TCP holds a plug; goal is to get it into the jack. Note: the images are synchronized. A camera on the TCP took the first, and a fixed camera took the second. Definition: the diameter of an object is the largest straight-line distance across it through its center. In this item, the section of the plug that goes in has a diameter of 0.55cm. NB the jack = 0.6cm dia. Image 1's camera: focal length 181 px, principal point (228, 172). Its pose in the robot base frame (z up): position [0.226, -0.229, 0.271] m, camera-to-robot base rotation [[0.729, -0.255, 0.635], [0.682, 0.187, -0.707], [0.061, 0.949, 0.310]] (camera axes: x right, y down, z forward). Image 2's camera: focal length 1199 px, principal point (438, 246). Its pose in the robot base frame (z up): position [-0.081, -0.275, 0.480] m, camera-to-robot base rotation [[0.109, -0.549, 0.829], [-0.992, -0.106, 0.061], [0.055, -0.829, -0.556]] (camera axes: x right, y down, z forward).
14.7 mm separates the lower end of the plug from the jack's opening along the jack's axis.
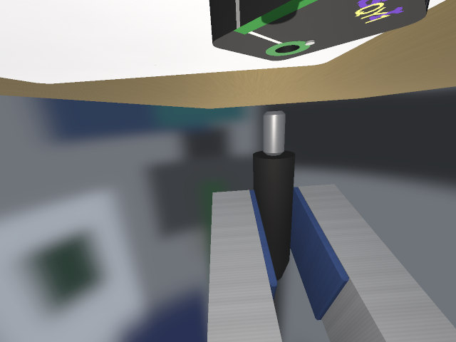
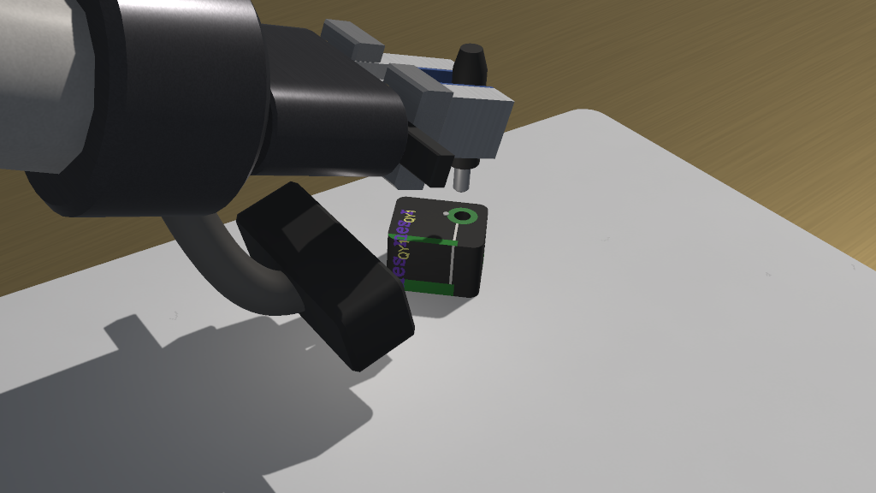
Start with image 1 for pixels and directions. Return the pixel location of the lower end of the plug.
(274, 111)
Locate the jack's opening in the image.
(287, 49)
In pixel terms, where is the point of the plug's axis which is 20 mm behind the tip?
(272, 184)
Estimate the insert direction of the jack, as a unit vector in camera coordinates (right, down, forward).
[-0.06, -0.95, -0.31]
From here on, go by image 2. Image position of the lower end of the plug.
(460, 189)
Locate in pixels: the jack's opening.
(462, 215)
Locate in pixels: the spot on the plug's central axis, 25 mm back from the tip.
(465, 124)
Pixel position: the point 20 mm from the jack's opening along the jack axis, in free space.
(466, 166)
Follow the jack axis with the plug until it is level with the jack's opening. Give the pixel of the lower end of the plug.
(458, 225)
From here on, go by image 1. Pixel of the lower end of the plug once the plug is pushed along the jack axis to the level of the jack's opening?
(275, 42)
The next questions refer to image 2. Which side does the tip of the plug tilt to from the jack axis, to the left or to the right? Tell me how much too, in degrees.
0°
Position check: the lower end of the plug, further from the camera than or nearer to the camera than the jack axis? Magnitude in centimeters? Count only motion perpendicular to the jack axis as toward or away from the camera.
0.66 cm nearer
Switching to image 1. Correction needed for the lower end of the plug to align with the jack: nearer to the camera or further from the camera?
further
